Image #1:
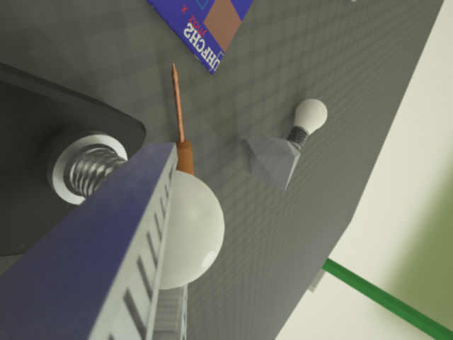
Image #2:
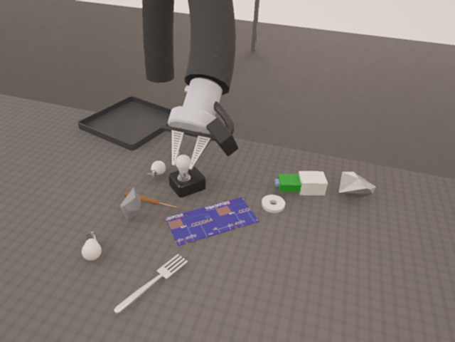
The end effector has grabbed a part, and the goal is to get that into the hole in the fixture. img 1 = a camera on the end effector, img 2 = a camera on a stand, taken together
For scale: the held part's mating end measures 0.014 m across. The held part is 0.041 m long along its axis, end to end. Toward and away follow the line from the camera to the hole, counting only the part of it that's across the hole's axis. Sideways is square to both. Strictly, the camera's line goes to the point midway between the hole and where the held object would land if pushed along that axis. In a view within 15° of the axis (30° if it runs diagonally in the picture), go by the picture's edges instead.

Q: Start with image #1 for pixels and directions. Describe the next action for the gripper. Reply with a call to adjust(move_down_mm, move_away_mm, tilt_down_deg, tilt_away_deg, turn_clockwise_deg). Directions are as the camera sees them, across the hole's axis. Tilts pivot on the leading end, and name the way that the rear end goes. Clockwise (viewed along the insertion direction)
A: adjust(0.2, -0.1, 0, 0, 0)
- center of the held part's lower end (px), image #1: [95, 170]
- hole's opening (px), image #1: [93, 170]
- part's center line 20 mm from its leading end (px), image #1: [140, 206]
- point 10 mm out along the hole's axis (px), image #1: [114, 187]
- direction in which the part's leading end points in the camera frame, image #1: [-0.76, -0.41, 0.51]
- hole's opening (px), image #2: [184, 177]
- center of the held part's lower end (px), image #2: [184, 177]
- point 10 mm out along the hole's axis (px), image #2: [183, 172]
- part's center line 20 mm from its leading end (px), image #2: [183, 167]
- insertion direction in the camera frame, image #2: [-0.04, 0.81, 0.58]
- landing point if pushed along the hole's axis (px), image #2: [184, 177]
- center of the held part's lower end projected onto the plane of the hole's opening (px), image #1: [94, 170]
